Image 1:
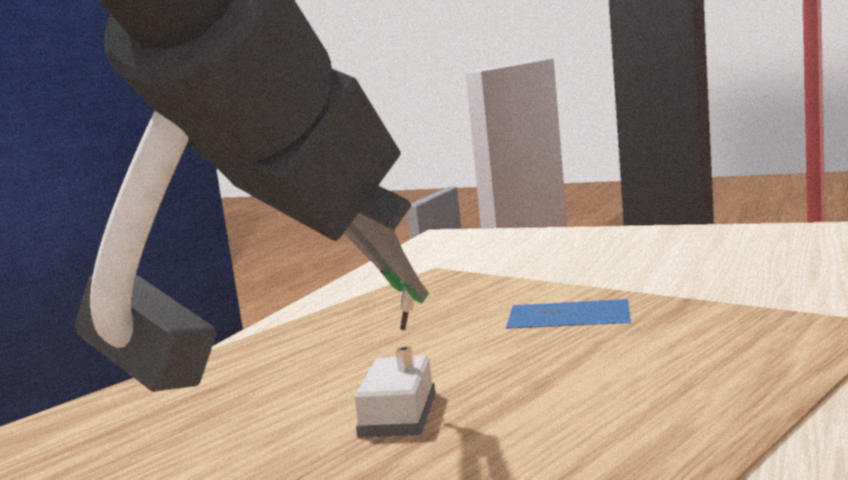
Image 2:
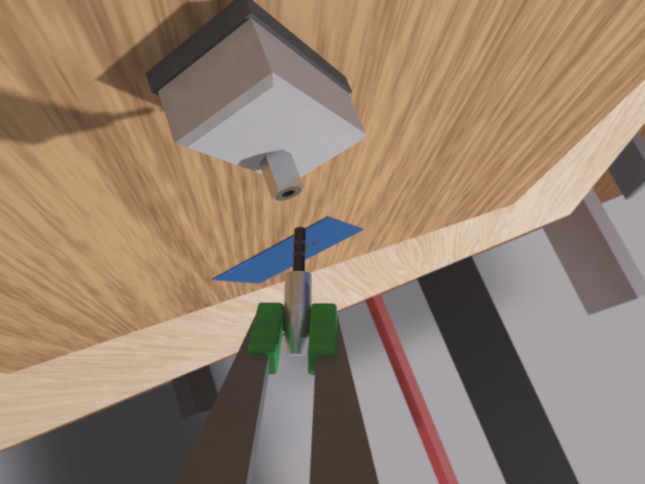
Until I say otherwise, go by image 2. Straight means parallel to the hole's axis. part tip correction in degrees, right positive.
-21
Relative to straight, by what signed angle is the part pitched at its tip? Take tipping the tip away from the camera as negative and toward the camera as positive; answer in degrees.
-4°
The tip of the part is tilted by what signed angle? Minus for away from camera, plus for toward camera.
-4°
